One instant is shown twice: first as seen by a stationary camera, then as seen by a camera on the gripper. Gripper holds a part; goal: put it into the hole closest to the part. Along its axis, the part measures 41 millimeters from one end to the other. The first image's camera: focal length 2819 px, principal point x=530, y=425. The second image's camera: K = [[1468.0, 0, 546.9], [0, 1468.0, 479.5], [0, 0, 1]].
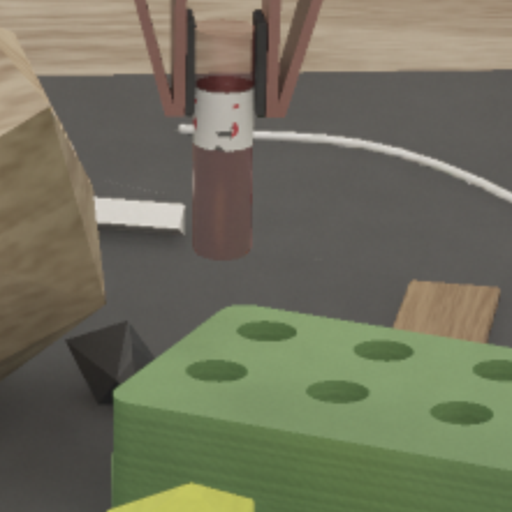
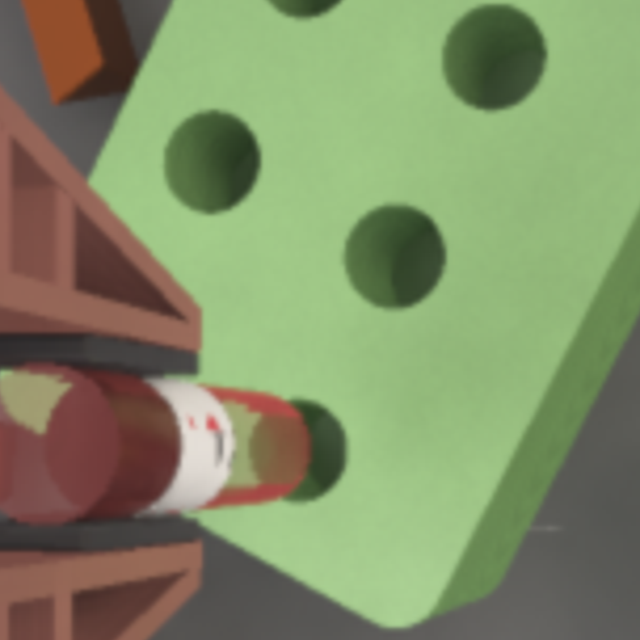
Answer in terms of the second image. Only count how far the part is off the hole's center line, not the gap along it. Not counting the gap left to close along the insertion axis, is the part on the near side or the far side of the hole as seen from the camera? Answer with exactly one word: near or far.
near
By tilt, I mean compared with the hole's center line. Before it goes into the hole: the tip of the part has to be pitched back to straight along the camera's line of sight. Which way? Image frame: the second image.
Toward the lens
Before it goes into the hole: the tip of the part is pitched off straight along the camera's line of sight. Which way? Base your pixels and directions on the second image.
Away from the lens
